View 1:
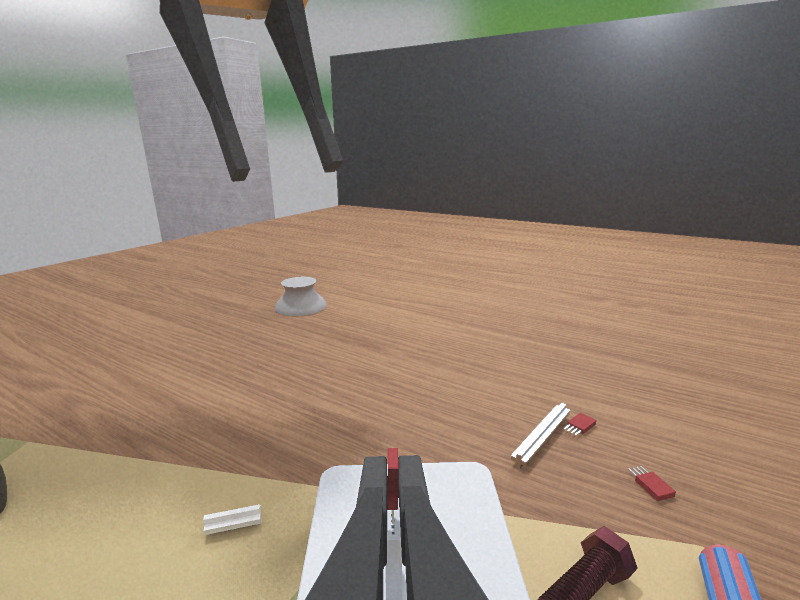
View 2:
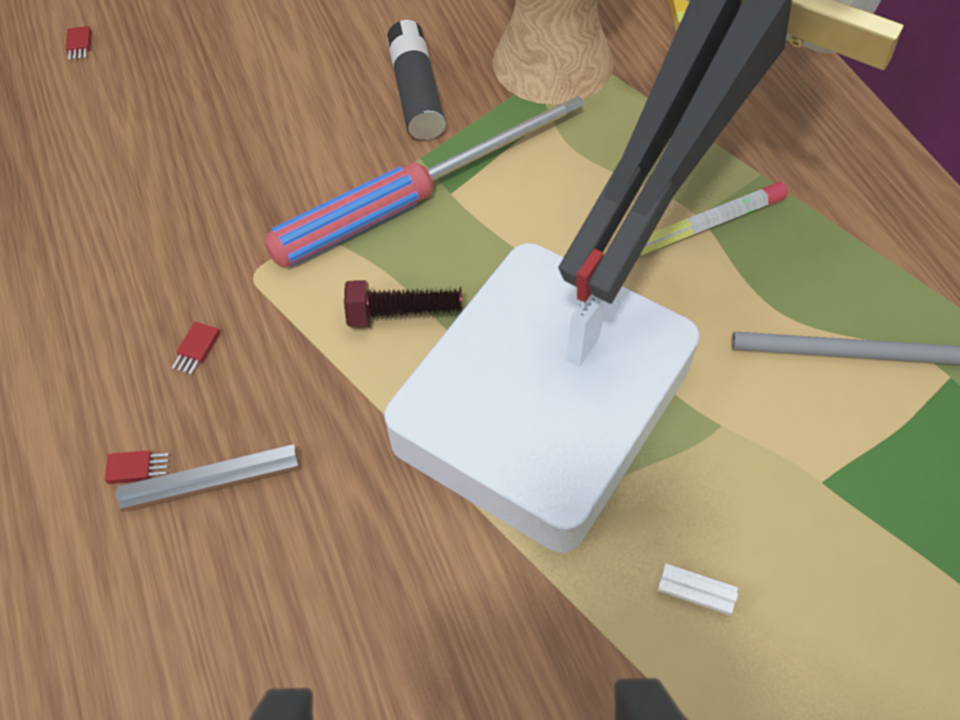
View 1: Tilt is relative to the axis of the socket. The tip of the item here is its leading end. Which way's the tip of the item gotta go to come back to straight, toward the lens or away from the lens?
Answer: Away
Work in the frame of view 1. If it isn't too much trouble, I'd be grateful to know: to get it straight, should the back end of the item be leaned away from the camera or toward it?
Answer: Toward
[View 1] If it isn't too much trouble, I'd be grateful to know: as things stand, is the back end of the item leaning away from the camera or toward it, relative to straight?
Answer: Away
